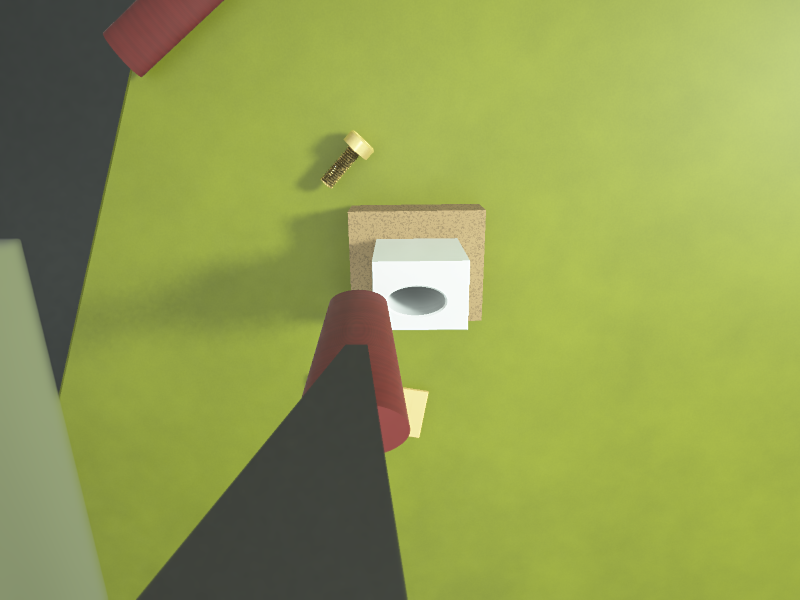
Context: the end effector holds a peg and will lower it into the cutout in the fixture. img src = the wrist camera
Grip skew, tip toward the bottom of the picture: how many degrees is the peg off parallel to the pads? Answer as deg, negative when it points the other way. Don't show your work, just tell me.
6
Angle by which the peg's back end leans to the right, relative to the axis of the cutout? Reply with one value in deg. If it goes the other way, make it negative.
3
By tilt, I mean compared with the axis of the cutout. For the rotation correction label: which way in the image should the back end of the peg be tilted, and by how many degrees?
Left, 3°
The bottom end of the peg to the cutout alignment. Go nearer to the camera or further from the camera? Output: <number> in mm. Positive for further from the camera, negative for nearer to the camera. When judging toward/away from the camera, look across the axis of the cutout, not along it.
-2.4
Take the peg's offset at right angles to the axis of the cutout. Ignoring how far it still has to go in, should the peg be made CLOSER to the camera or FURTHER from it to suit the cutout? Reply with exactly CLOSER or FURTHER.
CLOSER
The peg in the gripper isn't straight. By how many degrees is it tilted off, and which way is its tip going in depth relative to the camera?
5°, tip away from the camera
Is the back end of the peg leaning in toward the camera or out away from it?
toward
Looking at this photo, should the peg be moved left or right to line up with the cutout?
It should be moved right.
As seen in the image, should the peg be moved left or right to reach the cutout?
Right
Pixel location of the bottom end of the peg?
(358, 304)
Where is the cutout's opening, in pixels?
(416, 301)
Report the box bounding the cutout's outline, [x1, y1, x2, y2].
[387, 287, 445, 315]
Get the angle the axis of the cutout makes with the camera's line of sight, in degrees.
18°
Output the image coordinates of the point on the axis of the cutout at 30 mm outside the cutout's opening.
(418, 326)
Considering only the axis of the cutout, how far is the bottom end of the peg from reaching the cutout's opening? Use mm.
1.1 mm
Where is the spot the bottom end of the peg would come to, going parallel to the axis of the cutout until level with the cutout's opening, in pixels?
(358, 303)
